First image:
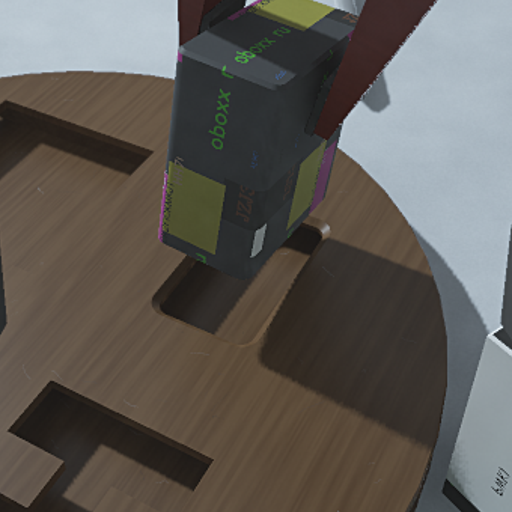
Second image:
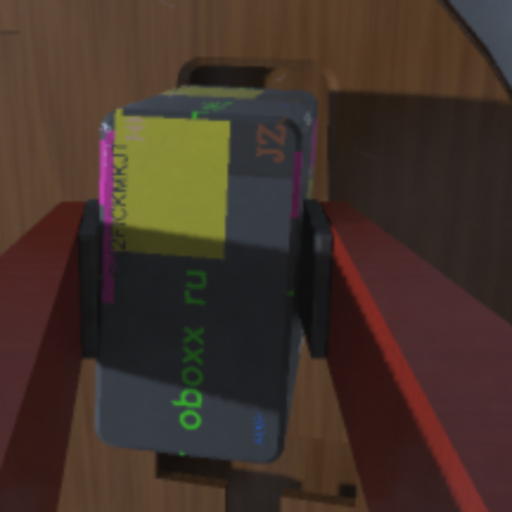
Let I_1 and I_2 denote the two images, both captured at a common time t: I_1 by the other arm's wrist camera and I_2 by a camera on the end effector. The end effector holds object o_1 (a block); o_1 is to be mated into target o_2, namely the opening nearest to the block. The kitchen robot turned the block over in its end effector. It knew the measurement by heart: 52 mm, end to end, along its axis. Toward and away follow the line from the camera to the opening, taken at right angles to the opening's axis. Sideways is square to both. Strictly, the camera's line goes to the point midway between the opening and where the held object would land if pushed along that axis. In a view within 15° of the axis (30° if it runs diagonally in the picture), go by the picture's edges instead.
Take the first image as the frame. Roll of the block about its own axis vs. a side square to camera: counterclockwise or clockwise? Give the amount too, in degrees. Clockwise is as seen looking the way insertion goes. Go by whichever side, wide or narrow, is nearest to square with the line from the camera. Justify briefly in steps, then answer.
Across its leading end, its midline runs from [205, 199] to [287, 236]
Square to the camera, that would run from [199, 209] to [291, 225]
So it's rolled about 23° clockwise
Answer: clockwise, 23°
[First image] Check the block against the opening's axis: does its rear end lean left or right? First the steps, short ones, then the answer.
Leading end at [245, 217]
50 mm back along its center line: [277, 40]
If it were straight, that would be at [244, 50]
The difference has a component of 33.9 px right
At about 4.52 px/mm, that's 33.9 / 4.52 = 7.5 mm
Its rear end leans asin(7.5 / 50) = 9° that way, so its leading end points left
Answer: right
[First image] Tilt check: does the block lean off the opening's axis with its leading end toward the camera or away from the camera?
toward
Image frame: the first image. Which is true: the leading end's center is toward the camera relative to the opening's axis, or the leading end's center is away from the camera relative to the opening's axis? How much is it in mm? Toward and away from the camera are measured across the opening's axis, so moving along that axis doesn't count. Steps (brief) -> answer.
The first image: leading end at [245, 217], opening at [244, 264]
The second image: leading end at [239, 215], opening at [255, 187]
Let g be the gap along the axis, d the offset away from the first image's camera, and s the offset to the right in the first image
s ≈ 0.5 mm
In the first image it looks 12.1 mm out along the axis: 0.69 g + 0.72 d = 12.1
In the second image it looks 5.9 mm out along the axis: 0.37 g - 0.51 d - 0.78 s = 5.9
Solving: g = 17.3 mm, d = 0.2 mm
Answer: away, 0.2 mm
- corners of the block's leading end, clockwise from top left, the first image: [158, 241], [246, 163], [323, 196], [244, 282]
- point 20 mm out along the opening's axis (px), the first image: [243, 210]
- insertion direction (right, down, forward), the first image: [0.02, 0.73, 0.69]
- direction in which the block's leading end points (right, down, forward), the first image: [-0.13, 0.79, 0.60]
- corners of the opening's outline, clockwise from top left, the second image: [186, 66], [328, 70], [320, 304], [190, 291]
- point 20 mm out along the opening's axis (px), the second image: [234, 223]
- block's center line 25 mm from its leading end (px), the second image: [220, 245]
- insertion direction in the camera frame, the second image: [0.26, -0.33, 0.91]
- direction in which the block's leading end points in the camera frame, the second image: [0.18, -0.18, 0.97]
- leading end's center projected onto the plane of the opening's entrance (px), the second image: [256, 186]
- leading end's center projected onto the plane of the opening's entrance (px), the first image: [246, 264]
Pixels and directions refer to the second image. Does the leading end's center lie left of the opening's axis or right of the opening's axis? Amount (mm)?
right, 0.1 mm
